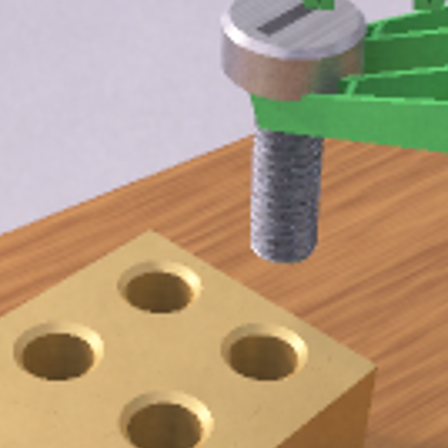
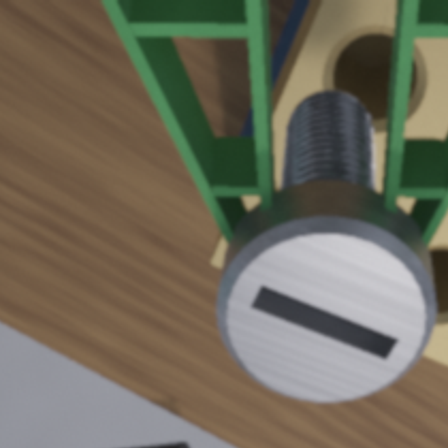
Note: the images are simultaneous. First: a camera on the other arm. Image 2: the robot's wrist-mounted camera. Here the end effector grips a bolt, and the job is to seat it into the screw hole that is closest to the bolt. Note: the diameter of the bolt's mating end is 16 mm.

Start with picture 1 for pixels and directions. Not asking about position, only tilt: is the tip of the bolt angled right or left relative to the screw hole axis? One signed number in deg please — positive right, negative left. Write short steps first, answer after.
Tip at [283, 245]
50 mm back along its center line: [292, 58]
If it were straight, that would be at [304, 56]
The difference has a component of 11.9 px left
At about 4.71 px/mm, that's 11.9 / 4.71 = 2.5 mm
Its back end leans asin(2.5 / 50) = 3° that way, so its tip points right
Answer: 3
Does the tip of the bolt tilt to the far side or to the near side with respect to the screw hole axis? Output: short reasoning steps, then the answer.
Tip at [283, 245]
50 mm back along its center line: [292, 58]
If it were straight, that would be at [304, 56]
The difference has a component of 3.2 px to the near side
At about 2.33 px/mm, that's 3.2 / 2.33 = 1.4 mm
Its back end leans asin(1.4 / 50) = 2° that way, so its tip points to the far side
Answer: Far side
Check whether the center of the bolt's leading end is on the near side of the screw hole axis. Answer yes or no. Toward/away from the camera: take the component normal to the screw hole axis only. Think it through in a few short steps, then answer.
Picture 1: tip at [283, 245], screw hole at [264, 351]
Picture 2: tip at [329, 131], screw hole at [374, 81]
Let g be the gap along the axis, d the offset away from picture 1's camera, and s the offset to the right in picture 1
s ≈ 1.8 mm
In picture 1 it looks 25.1 mm out along the axis: 0.76 g + 0.65 d = 25.1
In picture 2 it looks -8.0 mm across the axis (right is positive): -0.98 d - 0.18 s = -8.0
Solving: g = 26.3 mm, d = 7.8 mm
Answer: No
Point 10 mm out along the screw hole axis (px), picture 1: [267, 319]
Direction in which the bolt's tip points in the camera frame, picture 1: [-0.06, 0.76, 0.65]
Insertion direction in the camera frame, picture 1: [-0.11, 0.77, 0.63]
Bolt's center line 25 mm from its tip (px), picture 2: [328, 198]
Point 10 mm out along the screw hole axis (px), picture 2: [374, 99]
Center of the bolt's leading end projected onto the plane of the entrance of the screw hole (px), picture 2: [335, 79]
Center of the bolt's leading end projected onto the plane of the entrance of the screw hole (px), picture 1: [273, 331]
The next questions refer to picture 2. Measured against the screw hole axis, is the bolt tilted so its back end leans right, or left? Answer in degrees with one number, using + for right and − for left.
2
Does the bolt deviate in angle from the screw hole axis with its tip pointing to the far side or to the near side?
Near side
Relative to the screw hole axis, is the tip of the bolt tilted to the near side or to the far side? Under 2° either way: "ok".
Near side
